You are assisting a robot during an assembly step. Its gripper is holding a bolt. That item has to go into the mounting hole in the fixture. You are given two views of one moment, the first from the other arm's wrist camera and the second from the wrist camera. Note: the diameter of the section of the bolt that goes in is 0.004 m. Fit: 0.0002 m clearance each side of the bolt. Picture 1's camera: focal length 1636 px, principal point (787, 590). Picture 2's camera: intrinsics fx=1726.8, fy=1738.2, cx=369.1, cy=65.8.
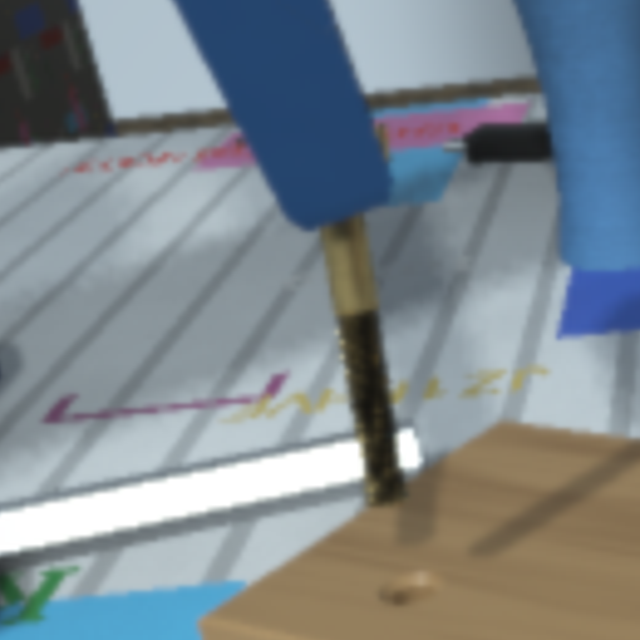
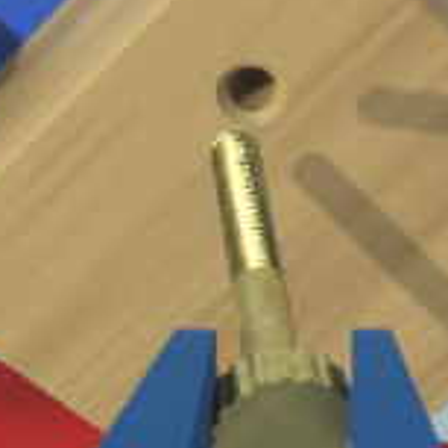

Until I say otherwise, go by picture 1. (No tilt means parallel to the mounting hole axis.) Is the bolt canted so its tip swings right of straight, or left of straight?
Left
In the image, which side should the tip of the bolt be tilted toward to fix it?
Right
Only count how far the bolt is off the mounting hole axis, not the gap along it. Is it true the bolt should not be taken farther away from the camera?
No
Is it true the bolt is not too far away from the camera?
Yes
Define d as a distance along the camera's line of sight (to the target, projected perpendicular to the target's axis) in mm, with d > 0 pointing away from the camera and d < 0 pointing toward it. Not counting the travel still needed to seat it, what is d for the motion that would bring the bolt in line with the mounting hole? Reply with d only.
0.8
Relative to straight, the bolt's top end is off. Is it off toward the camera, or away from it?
away
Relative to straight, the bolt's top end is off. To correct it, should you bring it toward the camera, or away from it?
toward
